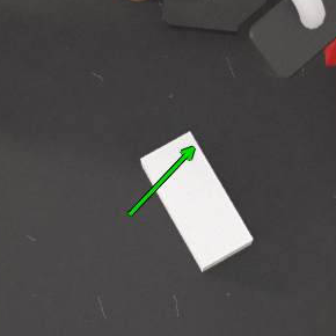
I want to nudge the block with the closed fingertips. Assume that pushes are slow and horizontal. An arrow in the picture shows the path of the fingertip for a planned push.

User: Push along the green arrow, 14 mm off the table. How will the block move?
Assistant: It slides, and turns clockwise by about 40° (seen from above).
